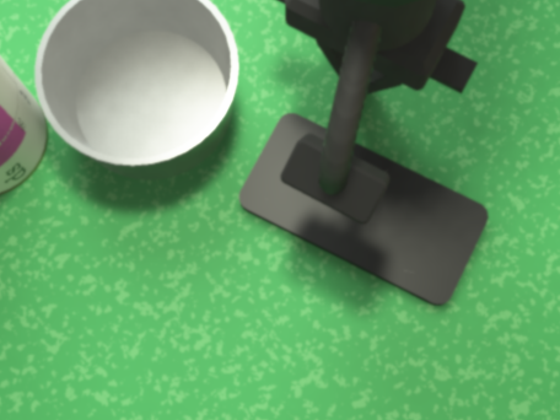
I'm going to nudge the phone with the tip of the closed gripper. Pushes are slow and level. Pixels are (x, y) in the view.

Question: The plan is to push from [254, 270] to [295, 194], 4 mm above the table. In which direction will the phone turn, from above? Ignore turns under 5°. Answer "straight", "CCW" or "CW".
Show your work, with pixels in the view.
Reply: In the view, it goes mostly up.
The center of mass is at [362, 207].
The push's line passes left of the center of mass.
Pushing up, left of the center of mass, turns it clockwise.
Answer: CW
